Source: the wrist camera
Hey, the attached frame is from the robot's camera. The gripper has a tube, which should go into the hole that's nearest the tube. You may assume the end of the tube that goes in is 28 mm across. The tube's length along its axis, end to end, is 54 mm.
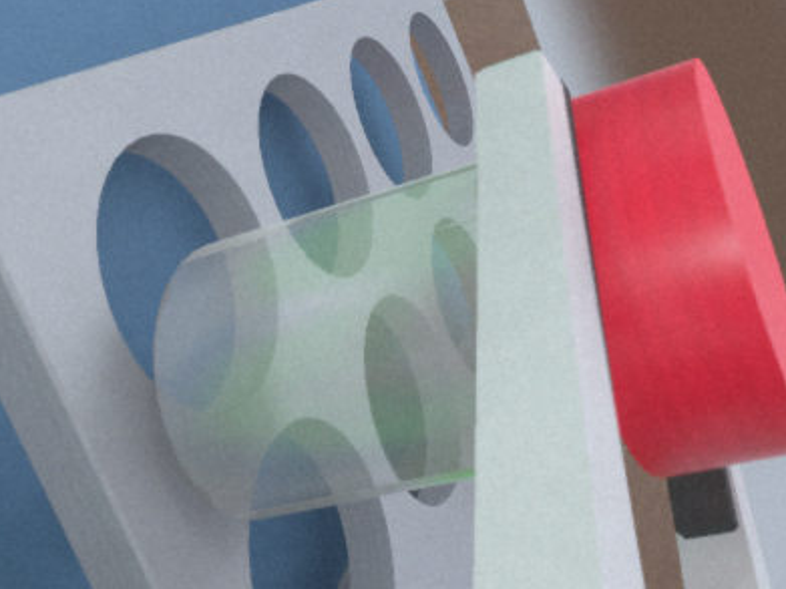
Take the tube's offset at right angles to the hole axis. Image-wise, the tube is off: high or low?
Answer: Low
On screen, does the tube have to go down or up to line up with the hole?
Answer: Up
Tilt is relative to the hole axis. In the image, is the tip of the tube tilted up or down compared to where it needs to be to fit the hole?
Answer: up
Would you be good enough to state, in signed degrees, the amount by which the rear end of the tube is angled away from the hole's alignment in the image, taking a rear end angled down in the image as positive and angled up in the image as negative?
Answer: +2°
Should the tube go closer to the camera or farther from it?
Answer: Farther
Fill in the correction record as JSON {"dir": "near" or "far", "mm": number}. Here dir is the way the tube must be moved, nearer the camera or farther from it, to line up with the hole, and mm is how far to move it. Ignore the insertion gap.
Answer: {"dir": "far", "mm": 3}
